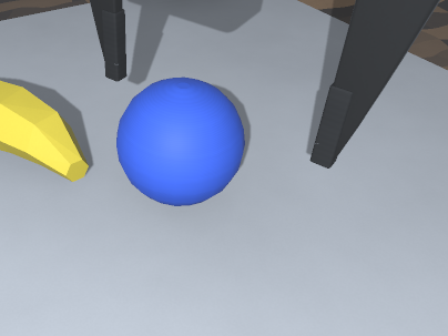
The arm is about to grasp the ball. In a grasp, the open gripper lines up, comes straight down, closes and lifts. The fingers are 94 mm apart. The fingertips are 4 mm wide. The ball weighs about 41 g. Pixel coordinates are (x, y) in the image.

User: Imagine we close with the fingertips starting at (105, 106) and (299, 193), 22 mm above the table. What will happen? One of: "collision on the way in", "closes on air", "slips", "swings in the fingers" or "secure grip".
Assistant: secure grip
